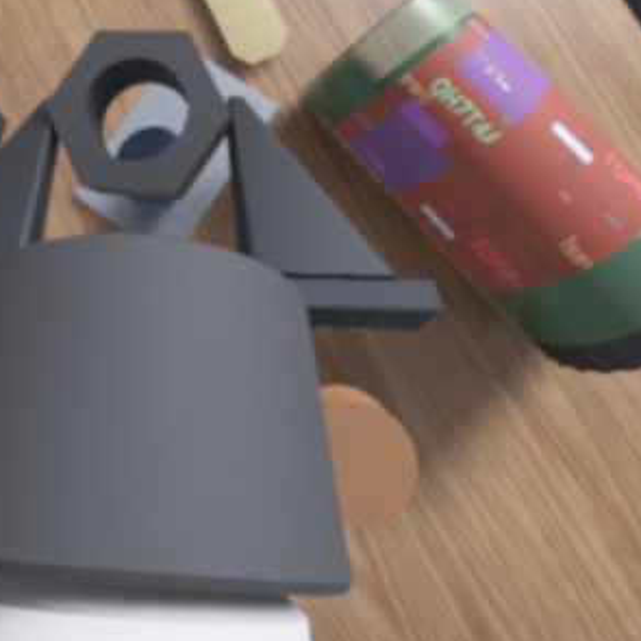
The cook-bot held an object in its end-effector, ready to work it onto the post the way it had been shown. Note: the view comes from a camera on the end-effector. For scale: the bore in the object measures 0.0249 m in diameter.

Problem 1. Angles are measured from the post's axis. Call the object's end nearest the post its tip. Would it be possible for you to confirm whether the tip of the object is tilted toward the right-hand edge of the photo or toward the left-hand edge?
It is tilted toward the right-hand edge.
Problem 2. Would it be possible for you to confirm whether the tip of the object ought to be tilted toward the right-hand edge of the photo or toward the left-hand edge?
It ought to be tilted toward the left-hand edge.
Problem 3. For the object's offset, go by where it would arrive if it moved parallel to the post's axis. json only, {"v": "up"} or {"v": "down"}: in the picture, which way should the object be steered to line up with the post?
{"v": "down"}
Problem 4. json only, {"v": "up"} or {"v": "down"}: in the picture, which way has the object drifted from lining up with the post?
{"v": "up"}
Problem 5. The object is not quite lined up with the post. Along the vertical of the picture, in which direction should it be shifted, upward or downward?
Downward
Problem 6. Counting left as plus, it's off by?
2 mm
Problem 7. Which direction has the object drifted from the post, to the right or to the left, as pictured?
It has drifted to the left.
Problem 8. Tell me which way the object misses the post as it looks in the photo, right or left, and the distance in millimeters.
Left, 2 millimeters
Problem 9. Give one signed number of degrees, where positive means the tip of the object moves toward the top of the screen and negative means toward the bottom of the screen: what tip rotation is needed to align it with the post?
3.0
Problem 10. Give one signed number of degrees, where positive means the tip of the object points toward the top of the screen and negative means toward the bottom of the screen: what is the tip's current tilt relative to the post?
-3.0
